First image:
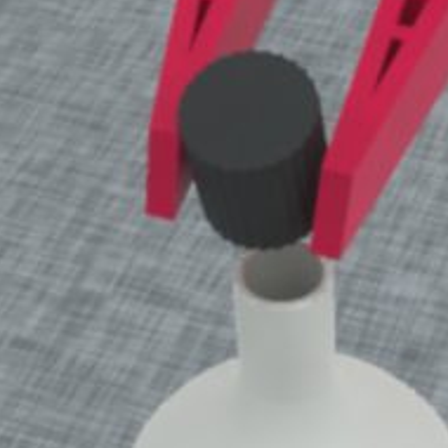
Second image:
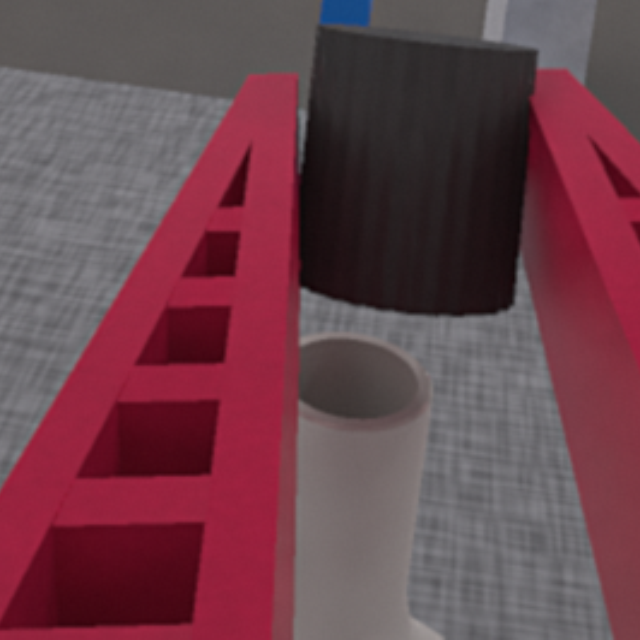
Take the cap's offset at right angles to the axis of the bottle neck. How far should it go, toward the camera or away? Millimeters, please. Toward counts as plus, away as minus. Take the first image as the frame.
+4.4 mm

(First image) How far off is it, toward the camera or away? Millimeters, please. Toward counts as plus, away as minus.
-4.4 mm

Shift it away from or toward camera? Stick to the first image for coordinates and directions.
Toward

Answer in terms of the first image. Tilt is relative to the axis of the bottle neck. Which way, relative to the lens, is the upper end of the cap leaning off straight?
Toward the lens

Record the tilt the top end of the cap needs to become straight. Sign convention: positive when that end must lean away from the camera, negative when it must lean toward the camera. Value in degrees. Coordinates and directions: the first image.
17°

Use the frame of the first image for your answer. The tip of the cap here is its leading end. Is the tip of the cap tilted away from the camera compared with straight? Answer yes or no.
yes

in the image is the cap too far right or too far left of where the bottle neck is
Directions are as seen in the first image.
too far left

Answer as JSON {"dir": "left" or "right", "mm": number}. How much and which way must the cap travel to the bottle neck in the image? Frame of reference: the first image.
{"dir": "right", "mm": 1.5}

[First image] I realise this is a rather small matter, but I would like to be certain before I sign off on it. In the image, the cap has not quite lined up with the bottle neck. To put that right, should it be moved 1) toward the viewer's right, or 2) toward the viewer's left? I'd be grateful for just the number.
1

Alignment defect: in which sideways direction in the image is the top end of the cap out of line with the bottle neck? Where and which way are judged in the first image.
Left
